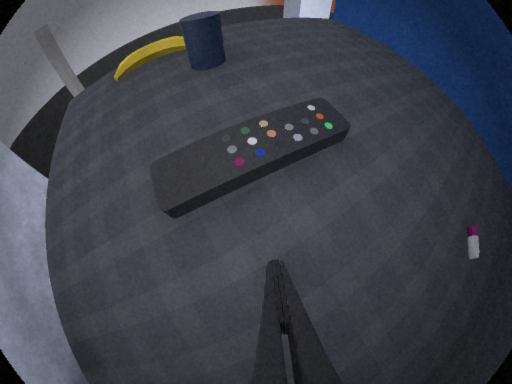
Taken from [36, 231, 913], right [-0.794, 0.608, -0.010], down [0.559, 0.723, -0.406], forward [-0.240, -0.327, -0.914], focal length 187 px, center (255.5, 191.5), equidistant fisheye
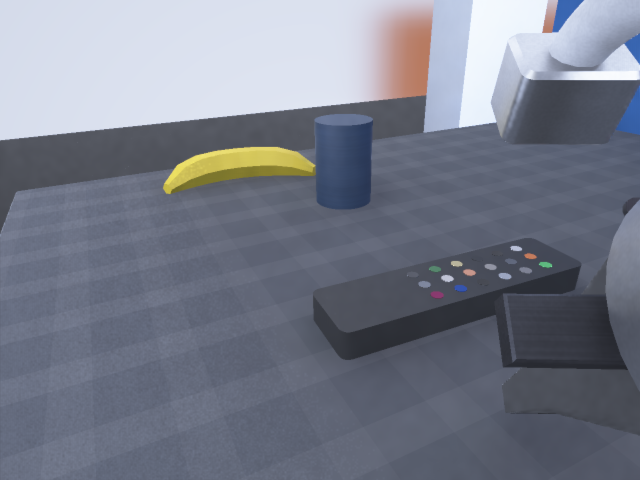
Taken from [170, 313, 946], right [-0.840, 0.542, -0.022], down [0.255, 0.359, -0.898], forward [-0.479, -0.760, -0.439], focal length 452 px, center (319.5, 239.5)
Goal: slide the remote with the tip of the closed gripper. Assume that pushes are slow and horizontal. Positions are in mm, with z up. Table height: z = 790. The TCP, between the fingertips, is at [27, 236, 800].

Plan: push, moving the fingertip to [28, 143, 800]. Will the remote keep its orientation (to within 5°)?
No.

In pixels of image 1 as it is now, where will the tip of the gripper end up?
[194, 162]

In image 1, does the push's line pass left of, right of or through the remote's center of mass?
Left of it
